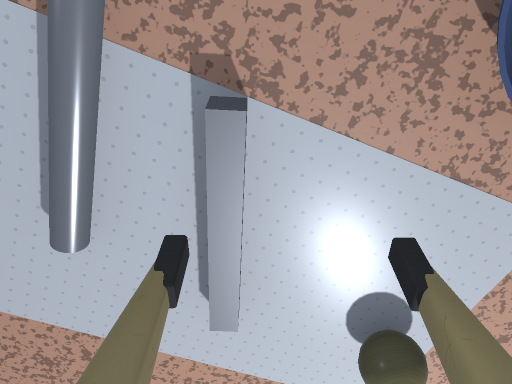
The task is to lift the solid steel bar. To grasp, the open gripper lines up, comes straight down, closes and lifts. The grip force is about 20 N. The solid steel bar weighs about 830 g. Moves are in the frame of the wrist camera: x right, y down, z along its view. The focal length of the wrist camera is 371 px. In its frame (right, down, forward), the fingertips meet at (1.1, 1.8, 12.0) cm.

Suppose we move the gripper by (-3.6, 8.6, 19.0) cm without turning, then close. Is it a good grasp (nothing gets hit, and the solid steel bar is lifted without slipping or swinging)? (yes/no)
no
